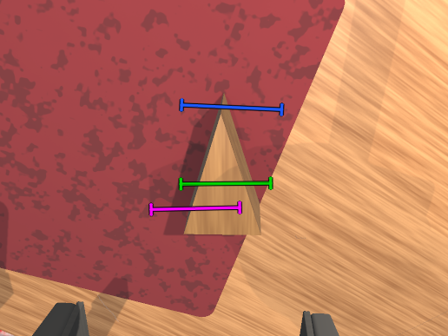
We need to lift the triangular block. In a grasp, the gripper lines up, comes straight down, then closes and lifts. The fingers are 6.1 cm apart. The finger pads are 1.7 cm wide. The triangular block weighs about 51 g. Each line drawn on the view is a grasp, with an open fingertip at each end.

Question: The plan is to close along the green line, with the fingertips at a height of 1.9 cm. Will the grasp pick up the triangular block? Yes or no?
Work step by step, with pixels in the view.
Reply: Open fingertips: [180, 184] and [270, 183]
Way in: clear.
The fingers overlap it by 1.9 cm from their tips.
Width at the pads: 3.9 cm
Once gripped, the pads press on it about 15° from head-on.
Weight: about 51 g
Center of mass: [223, 182], 0.0 cm horizontally from the middle of where it's gripped
The pads can hold that.
Answer: Yes
